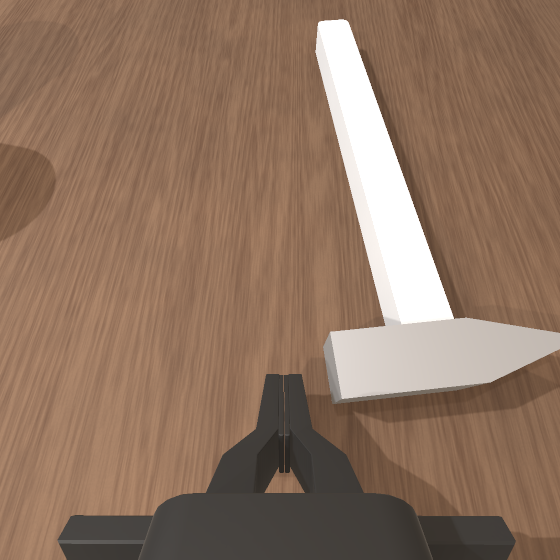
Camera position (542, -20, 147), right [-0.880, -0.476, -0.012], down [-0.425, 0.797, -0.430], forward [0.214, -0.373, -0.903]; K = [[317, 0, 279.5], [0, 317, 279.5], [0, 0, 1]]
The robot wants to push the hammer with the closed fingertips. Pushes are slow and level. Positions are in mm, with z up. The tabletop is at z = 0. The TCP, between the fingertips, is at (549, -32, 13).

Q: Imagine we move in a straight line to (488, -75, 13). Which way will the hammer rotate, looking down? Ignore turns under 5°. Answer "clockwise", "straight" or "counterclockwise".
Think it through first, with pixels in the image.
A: The push goes from (283, 391) to (462, 368).
In the image, it goes mostly right.
The center of mass is at (412, 319).
The push's line passes below the center of mass.
Pushing right, below the center of mass, turns it counterclockwise.
Answer: counterclockwise

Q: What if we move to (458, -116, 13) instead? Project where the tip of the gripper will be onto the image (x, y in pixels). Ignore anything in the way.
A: (556, 318)

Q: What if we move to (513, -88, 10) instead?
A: (412, 316)

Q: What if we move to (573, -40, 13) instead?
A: (242, 344)
